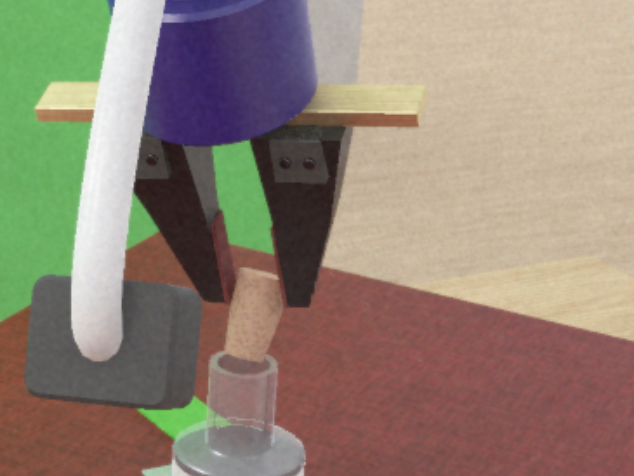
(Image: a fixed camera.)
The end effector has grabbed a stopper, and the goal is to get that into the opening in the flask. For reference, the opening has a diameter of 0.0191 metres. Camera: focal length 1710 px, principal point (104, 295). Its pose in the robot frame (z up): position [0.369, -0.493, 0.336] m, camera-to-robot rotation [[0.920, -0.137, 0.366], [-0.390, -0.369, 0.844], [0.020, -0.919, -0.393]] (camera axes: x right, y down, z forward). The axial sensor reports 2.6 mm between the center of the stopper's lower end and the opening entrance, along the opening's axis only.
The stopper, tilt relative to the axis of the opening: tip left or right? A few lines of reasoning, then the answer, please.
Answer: Tip at (243, 356)
30 mm back along its center line: (264, 276)
If it were straight, that would be at (247, 279)
The difference has a component of 16.8 px right
At about 2.81 px/mm, that's 16.8 / 2.81 = 6.0 mm
Its top leans asin(6.0 / 30) = 12° that way, so its tip points left
Final answer: Left
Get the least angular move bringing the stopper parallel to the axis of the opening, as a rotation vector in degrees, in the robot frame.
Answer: [9, -18, 0]
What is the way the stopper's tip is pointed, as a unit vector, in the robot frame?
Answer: [-0.31, -0.16, -0.94]
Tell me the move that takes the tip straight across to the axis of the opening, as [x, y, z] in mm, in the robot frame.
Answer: [0.0, -0.4, 0.0]
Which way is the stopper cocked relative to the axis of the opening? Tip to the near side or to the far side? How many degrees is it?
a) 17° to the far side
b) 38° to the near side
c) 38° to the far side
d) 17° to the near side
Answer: d
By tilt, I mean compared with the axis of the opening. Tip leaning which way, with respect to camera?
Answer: Toward the camera.
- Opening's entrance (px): (243, 363)
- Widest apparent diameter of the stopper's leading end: 39 px
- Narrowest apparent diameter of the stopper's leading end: 5 px
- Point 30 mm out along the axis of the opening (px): (248, 286)
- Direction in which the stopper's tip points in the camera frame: [-0.25, 0.96, 0.12]
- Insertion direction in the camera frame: [-0.02, 0.92, 0.39]
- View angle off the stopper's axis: 82°
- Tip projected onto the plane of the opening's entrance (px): (243, 362)
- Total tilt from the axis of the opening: 20°
